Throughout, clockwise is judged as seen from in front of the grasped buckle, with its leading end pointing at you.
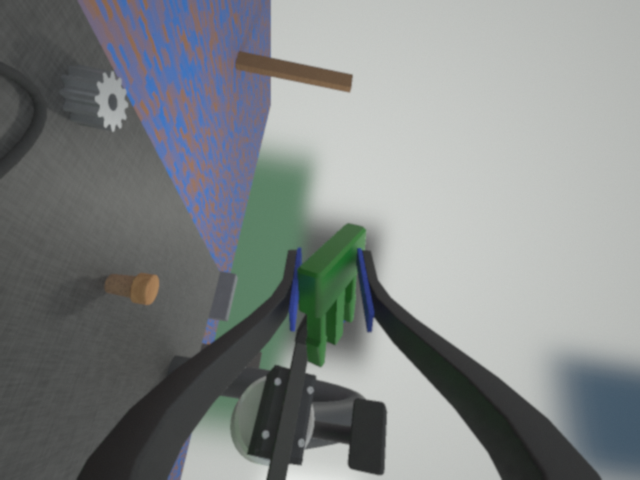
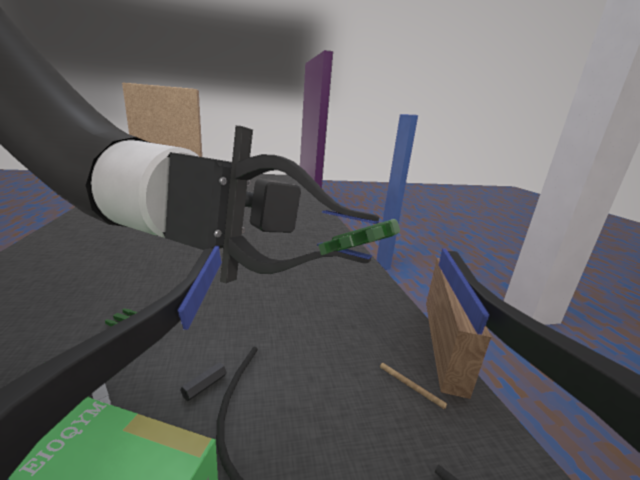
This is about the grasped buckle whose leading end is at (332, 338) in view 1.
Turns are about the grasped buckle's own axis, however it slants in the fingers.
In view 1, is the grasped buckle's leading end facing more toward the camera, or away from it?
Away
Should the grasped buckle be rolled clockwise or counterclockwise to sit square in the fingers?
Clockwise
